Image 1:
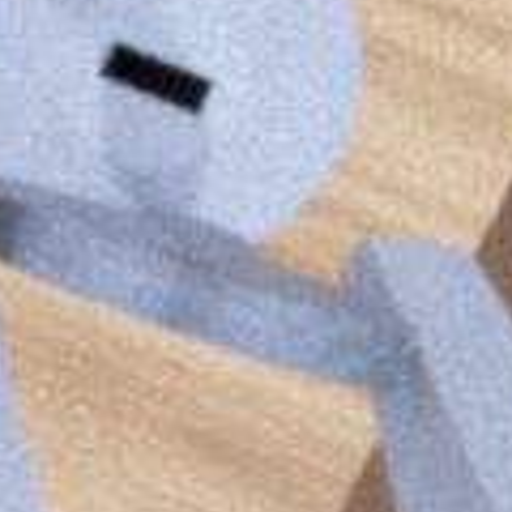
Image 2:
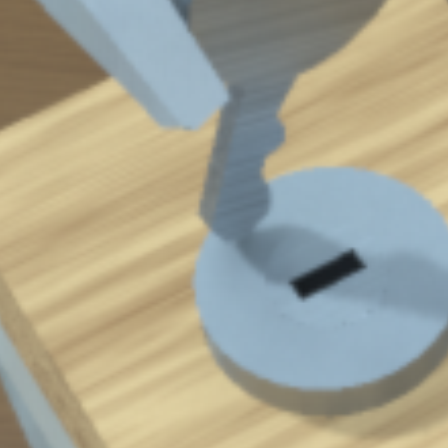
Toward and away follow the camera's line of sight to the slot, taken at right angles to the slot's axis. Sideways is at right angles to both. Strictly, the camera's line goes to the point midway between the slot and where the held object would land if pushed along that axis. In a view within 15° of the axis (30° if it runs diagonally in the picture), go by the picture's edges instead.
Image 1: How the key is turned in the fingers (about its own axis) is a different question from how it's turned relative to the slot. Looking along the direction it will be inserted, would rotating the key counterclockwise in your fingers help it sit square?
Yes
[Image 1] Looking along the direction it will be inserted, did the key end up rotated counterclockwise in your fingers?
No
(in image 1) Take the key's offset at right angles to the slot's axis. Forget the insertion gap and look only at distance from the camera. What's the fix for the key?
Move it toward the camera.
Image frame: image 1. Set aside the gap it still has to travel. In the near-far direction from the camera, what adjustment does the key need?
Move it nearer the camera.
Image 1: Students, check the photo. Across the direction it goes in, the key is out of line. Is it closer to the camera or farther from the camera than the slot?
Farther
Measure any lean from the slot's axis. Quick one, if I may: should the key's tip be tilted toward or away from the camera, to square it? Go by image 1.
Toward
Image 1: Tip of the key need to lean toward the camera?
Yes
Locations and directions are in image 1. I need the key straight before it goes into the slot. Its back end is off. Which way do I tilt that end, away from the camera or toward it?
Away from the camera.
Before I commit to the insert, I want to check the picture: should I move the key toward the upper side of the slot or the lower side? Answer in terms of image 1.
Move it toward the upper side in the picture.
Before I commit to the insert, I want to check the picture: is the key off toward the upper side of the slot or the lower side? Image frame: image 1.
It's off toward the lower side in the picture.
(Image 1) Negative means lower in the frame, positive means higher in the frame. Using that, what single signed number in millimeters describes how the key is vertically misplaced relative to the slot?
-8.8 mm
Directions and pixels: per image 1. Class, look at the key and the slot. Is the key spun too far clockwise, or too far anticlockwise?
anticlockwise
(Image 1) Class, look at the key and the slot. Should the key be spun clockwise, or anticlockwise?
clockwise
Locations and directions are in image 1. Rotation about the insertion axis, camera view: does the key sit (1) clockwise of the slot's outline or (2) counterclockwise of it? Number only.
2
